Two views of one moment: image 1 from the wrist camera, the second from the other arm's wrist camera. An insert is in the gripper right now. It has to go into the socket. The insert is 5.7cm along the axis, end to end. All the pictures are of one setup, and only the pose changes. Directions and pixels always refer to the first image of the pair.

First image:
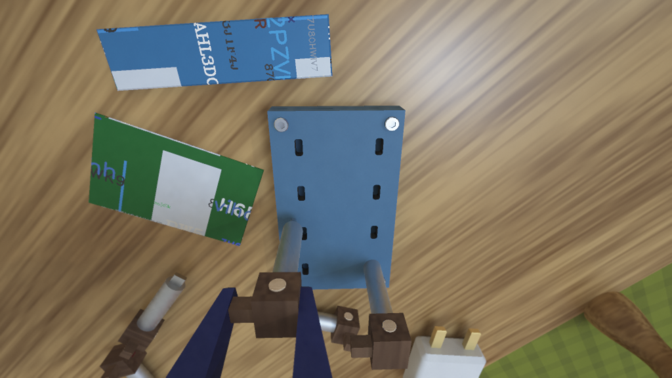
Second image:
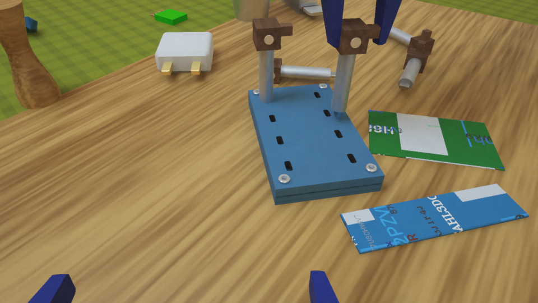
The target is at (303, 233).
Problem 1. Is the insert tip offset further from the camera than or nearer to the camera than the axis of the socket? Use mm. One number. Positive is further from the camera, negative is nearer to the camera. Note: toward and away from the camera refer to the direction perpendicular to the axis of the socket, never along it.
-6
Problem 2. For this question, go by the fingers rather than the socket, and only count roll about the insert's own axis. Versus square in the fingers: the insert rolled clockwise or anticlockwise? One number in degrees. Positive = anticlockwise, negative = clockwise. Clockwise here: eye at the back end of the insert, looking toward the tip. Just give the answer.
0
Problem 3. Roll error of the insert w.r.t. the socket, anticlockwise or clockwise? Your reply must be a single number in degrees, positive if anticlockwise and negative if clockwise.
-1
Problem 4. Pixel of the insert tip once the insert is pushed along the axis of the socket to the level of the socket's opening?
(294, 222)

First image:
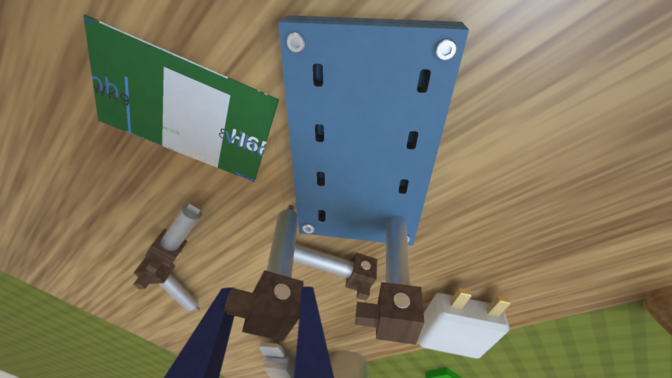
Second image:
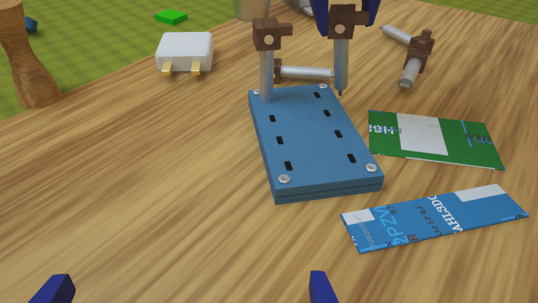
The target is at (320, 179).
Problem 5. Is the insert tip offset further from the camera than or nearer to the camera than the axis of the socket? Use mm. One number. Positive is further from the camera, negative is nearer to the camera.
22
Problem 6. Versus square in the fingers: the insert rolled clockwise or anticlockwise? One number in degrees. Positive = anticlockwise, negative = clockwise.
-25
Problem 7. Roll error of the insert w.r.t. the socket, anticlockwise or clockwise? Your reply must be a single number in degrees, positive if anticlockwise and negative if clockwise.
-25
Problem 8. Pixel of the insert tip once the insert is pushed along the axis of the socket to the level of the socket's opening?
(290, 206)

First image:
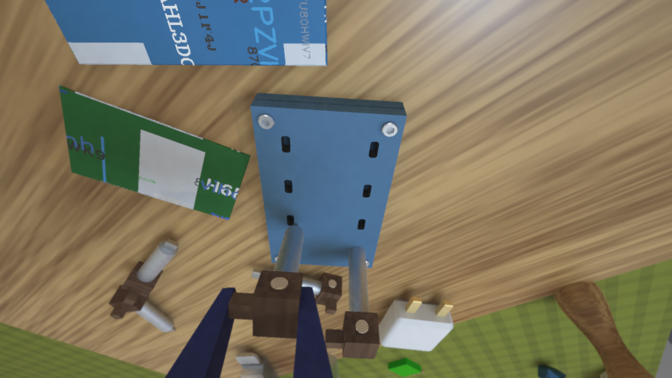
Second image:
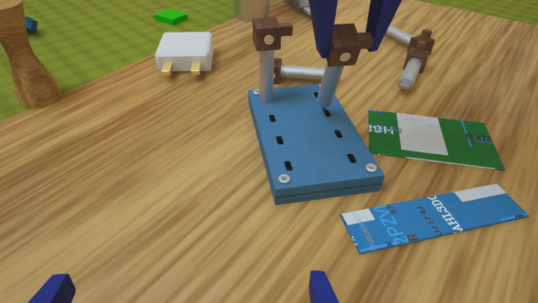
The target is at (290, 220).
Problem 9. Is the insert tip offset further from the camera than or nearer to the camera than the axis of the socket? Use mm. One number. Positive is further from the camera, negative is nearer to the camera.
0
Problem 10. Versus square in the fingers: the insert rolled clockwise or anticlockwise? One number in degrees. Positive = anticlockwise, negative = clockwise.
-5
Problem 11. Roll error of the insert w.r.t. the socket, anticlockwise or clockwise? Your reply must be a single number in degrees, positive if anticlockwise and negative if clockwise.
-2
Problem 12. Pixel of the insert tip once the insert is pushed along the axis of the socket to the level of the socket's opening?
(297, 221)

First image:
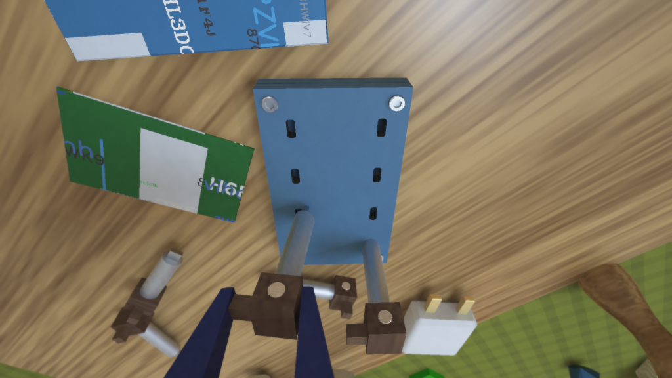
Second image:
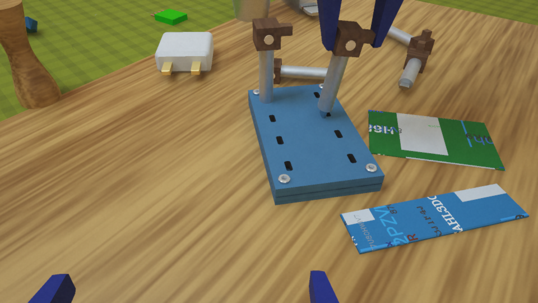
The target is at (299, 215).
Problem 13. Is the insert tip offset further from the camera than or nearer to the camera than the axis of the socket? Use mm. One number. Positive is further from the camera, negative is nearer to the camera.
-3
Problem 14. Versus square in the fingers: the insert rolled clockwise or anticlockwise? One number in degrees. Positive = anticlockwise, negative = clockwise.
0
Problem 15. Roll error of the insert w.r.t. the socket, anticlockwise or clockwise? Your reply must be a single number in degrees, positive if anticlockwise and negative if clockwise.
-1
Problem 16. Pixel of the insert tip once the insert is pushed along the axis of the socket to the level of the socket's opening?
(307, 210)

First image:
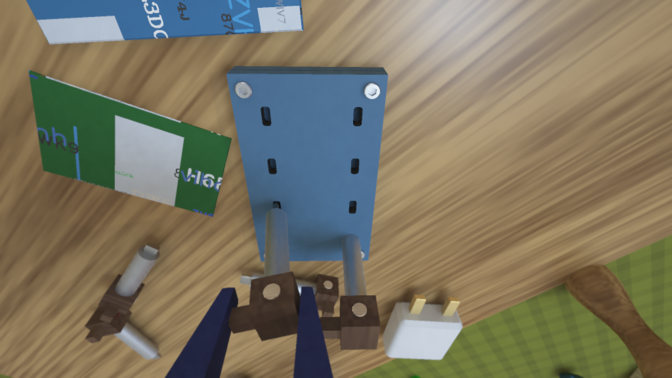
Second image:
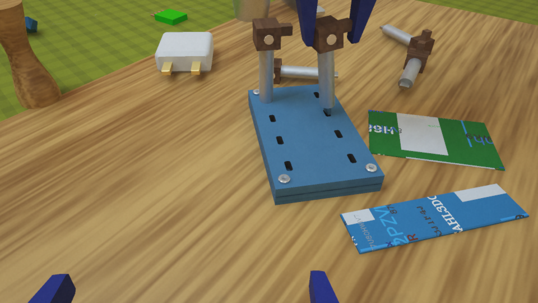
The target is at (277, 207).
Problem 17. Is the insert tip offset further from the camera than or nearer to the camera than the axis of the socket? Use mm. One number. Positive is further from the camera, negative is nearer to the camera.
0
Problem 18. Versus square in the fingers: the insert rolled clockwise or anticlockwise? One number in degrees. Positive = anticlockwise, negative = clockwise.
7
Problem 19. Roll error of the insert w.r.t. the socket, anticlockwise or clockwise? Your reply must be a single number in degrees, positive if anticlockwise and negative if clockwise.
7
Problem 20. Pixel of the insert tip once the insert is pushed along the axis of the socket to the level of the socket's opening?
(276, 207)
